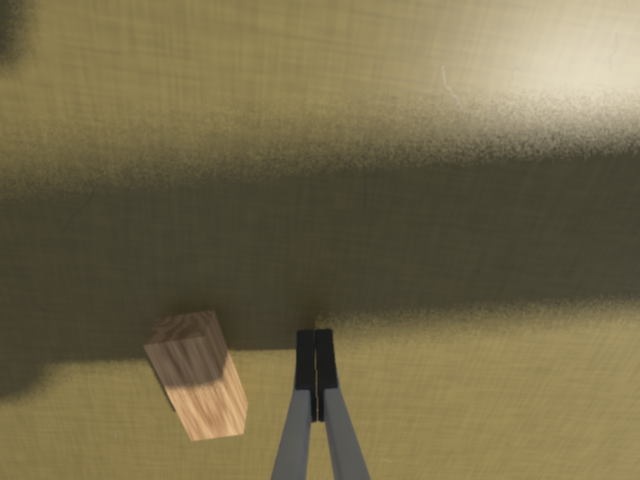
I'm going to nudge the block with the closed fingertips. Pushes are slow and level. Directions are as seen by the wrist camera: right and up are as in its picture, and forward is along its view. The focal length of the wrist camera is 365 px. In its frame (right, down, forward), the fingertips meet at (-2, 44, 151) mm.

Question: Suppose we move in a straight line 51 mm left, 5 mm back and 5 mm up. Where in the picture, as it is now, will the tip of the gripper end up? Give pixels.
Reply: (188, 336)

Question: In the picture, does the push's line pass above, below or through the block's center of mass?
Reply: Above it

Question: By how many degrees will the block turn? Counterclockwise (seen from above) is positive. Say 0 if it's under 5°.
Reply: 30
